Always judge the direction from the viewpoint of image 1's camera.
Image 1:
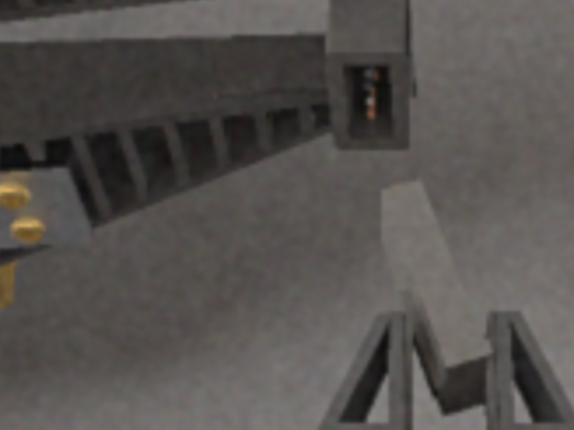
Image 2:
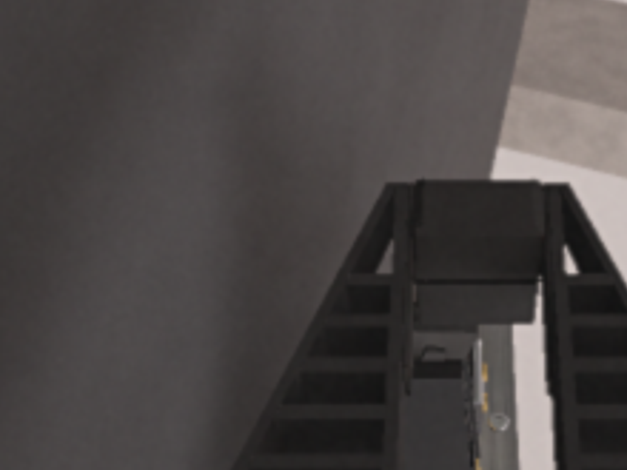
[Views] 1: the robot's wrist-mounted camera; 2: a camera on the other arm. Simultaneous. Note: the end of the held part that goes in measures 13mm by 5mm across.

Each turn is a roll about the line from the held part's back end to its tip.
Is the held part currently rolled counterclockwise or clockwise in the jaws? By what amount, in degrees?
1 degree clockwise
